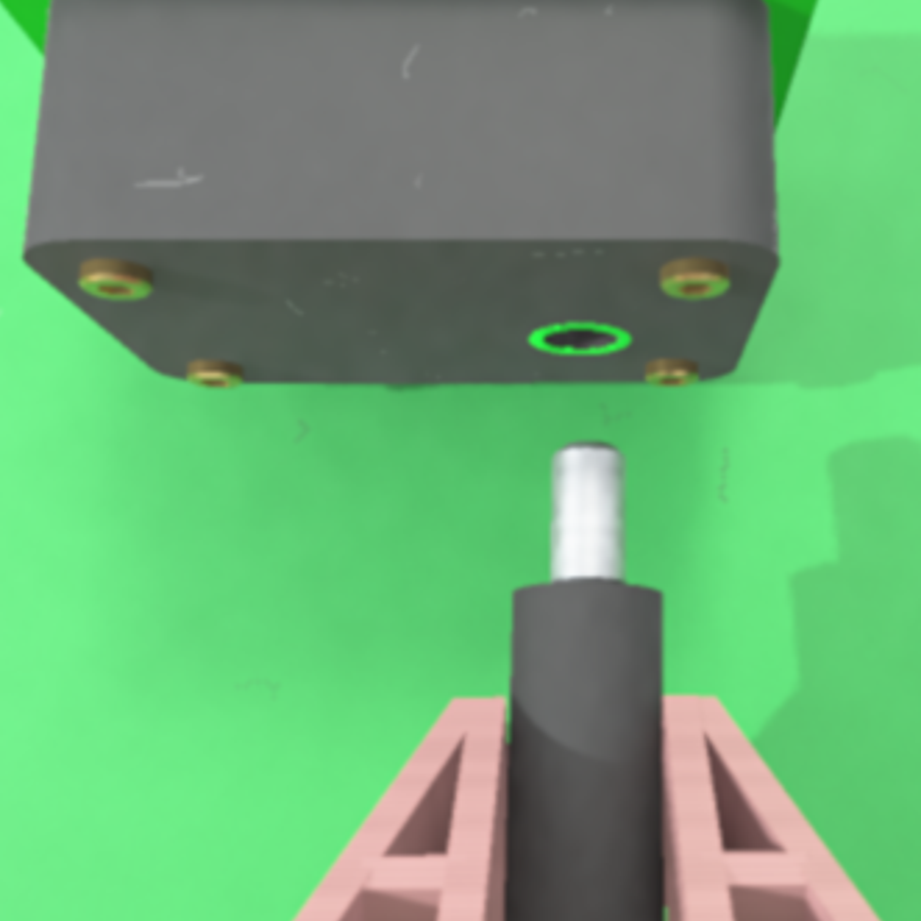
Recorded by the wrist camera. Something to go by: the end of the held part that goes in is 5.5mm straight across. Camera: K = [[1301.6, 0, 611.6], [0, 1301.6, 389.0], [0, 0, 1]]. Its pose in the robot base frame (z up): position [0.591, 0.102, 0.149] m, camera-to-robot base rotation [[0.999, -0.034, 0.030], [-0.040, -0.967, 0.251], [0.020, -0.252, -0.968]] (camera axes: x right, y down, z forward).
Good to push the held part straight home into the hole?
No. Swing the held part's rear end 3° to the far side, pivoting on its tip. Shift the held part 1 mm left. Then push it straight in.
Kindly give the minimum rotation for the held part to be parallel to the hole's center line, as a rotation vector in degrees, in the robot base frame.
[3, 0, 1]
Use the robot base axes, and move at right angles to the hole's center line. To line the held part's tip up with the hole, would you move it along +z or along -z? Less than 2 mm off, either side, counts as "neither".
neither
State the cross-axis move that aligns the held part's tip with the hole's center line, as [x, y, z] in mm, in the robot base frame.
[-0.7, 0.0, -0.2]
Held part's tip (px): (589, 447)
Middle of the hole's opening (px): (580, 339)
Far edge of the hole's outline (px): (580, 350)
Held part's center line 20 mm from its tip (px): (586, 721)
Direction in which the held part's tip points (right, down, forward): [0.01, -0.95, 0.30]
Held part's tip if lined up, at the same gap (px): (580, 448)
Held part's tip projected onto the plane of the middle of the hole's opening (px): (589, 338)
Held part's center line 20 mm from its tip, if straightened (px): (591, 721)
